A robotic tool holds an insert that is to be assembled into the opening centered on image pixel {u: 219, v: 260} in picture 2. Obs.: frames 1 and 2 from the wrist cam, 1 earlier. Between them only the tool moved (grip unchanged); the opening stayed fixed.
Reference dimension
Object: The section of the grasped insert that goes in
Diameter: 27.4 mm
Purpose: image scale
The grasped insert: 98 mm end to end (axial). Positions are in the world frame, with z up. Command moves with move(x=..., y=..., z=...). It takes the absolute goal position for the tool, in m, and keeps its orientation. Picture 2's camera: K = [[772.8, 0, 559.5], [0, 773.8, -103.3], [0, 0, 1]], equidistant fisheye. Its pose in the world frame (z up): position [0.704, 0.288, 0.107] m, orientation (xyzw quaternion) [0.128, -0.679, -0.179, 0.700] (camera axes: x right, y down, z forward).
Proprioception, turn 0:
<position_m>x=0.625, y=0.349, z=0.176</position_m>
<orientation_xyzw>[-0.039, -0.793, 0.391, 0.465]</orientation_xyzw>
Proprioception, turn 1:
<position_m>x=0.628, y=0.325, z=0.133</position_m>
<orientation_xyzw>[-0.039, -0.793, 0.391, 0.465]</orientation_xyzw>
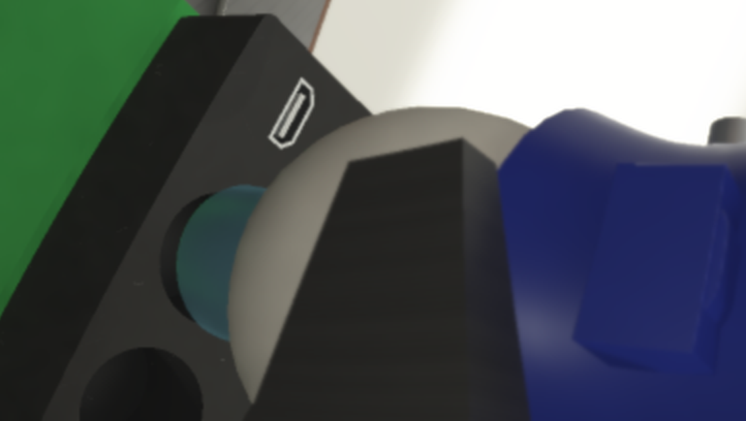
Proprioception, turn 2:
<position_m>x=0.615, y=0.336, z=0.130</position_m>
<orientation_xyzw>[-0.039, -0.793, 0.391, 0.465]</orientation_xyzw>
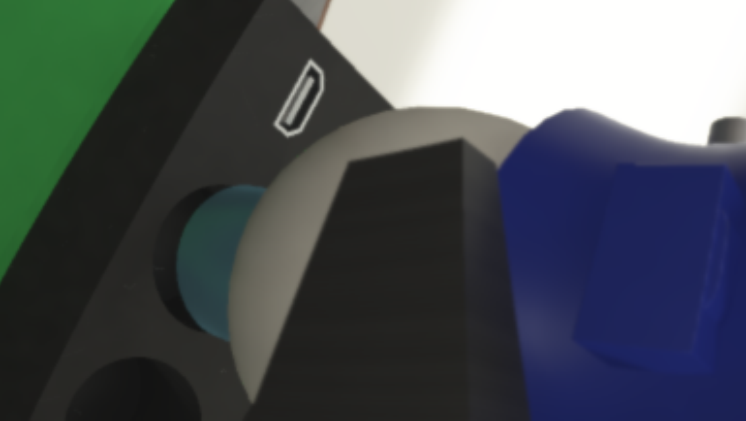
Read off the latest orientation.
[-0.039, -0.793, 0.391, 0.465]

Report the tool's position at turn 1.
x=0.628, y=0.325, z=0.133

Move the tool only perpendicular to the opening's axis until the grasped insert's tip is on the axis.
move(x=0.613, y=0.338, z=0.133)

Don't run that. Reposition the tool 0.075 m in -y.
move(x=0.615, y=0.261, z=0.130)
